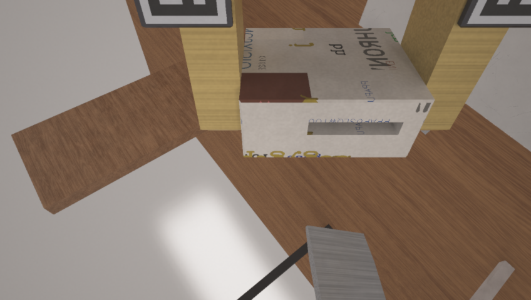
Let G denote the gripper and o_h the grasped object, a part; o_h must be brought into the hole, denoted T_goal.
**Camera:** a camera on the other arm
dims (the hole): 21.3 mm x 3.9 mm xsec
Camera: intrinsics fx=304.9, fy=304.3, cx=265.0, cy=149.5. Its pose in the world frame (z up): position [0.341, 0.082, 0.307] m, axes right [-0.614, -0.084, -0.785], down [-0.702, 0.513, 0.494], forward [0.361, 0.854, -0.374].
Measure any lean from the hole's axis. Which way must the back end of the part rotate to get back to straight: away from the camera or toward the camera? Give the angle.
Toward the camera, 6°
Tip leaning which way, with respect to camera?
Toward the camera.
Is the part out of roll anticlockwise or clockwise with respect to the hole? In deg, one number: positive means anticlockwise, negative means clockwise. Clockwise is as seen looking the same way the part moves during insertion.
-26
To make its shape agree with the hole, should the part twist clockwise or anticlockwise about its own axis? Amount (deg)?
anticlockwise, 26 degrees
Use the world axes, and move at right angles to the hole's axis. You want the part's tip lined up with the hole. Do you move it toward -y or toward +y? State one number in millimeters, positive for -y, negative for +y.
27.4
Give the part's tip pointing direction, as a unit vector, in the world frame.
[0.82, 0.15, -0.55]
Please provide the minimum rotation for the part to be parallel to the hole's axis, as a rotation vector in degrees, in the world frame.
[2, 5, 4]
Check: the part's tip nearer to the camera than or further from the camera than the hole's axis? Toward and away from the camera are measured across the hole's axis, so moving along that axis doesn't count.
further
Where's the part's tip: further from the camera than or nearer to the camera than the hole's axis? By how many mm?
further, 26.3 mm
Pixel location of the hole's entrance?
(354, 128)
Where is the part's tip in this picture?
(335, 230)
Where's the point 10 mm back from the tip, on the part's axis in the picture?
(344, 267)
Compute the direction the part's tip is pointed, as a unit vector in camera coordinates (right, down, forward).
[-0.08, -0.77, 0.63]
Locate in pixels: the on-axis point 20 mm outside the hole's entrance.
(376, 202)
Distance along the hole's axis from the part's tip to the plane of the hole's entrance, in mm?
10.3 mm
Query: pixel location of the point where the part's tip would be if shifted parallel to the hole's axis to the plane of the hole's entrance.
(330, 198)
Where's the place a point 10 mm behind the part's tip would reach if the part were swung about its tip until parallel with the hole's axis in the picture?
(342, 266)
